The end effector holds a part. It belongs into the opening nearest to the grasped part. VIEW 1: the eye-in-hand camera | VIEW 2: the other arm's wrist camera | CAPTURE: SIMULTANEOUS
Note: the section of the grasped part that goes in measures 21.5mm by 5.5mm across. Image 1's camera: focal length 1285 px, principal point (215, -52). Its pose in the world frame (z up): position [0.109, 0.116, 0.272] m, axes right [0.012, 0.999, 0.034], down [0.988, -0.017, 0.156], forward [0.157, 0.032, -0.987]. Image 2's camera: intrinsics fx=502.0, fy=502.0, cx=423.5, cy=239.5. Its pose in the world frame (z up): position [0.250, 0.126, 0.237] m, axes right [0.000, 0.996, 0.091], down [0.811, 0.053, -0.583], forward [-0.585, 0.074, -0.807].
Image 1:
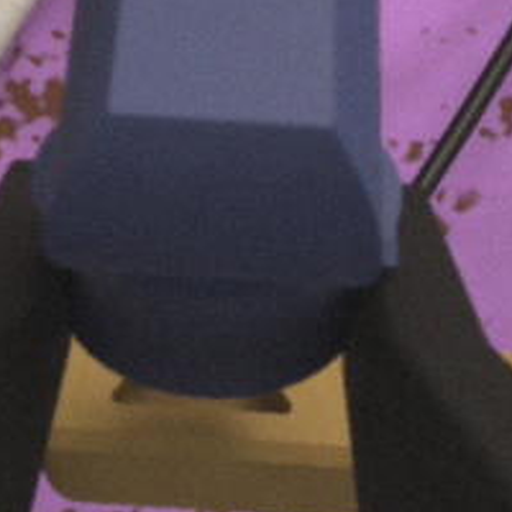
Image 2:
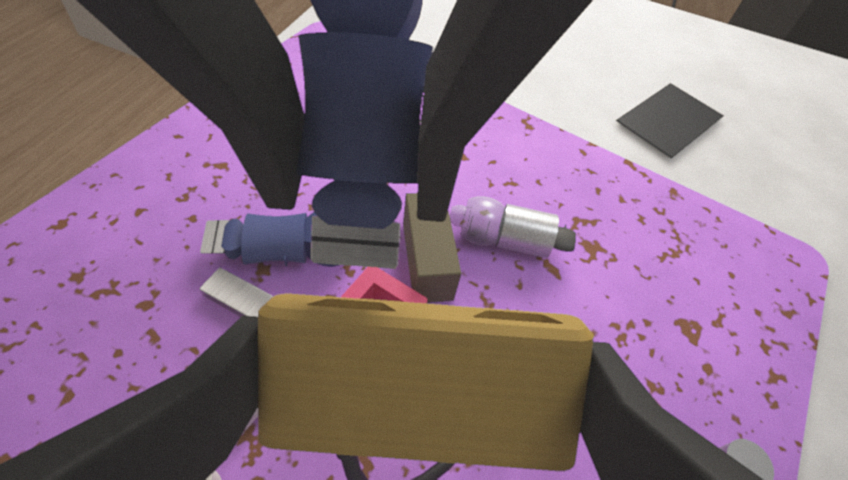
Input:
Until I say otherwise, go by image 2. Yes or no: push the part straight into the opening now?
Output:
Yes. It's lined up and straight, so slide it straight in.
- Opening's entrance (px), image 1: (202, 382)
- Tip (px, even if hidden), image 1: (205, 358)
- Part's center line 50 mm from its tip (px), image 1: (216, 192)
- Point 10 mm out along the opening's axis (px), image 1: (203, 359)
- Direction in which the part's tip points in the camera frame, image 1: [-0.02, 0.55, 0.84]
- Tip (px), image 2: (355, 263)
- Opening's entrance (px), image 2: (352, 304)
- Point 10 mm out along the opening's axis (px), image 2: (354, 266)
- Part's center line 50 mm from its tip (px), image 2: (365, 53)
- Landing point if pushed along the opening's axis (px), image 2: (354, 304)
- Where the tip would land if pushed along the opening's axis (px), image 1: (204, 382)

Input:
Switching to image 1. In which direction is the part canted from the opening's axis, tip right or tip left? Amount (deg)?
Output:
0 deg
